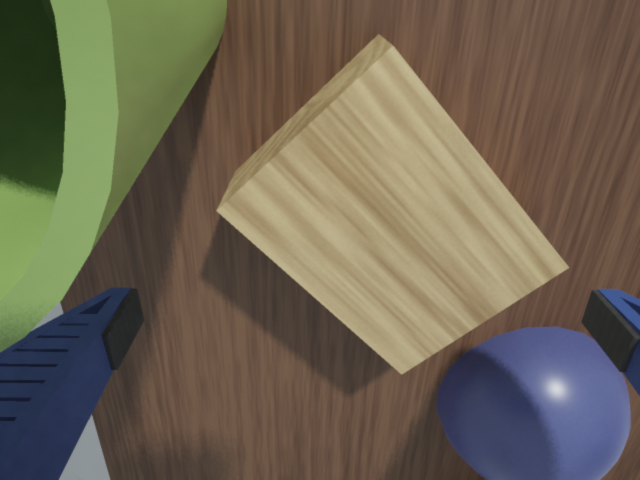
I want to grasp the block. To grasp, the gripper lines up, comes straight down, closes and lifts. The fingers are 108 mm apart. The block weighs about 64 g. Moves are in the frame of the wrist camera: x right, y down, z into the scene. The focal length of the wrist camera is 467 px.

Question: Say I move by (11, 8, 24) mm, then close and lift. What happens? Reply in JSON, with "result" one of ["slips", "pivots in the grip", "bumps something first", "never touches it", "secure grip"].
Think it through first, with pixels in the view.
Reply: Open fingertips: (208, 320) and (574, 321)
Their height above the table: 19 mm
Way in: clear.
The fingers overlap it by 8 mm from their tips.
They meet a corner or a slope.
That's too steep for friction to hold.
Answer: {"result": "slips"}

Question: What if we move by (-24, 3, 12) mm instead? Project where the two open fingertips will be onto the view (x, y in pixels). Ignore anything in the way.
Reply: (69, 309) and (470, 310)

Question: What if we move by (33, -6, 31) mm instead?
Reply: (286, 272) and (635, 273)

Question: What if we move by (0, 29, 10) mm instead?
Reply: (155, 408) and (564, 409)

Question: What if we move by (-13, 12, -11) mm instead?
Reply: (65, 367) and (555, 369)
